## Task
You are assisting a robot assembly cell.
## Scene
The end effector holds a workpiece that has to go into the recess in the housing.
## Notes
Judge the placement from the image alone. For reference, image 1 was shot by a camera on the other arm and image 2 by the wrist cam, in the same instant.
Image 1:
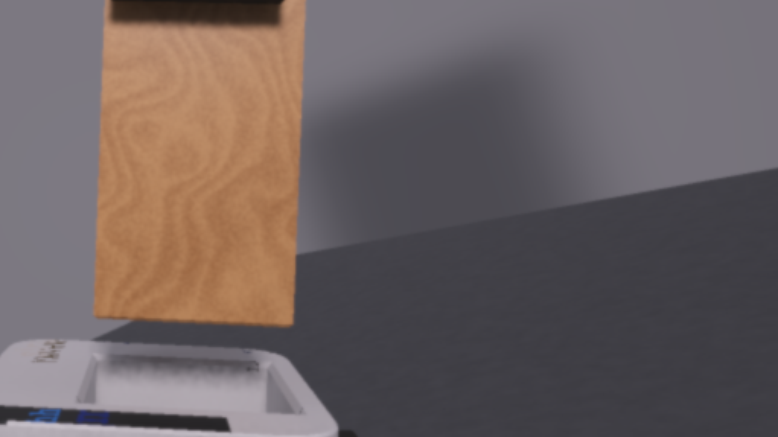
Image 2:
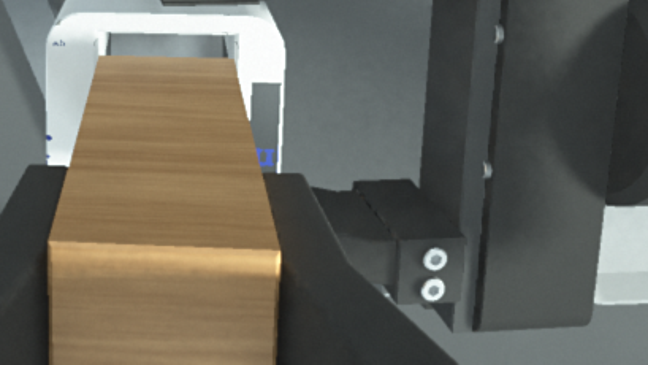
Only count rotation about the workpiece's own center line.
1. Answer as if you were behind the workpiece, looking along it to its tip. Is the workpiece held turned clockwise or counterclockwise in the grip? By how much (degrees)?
0°
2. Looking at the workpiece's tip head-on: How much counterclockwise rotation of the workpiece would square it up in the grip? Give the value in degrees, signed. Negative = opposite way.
0
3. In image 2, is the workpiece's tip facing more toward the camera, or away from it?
Away
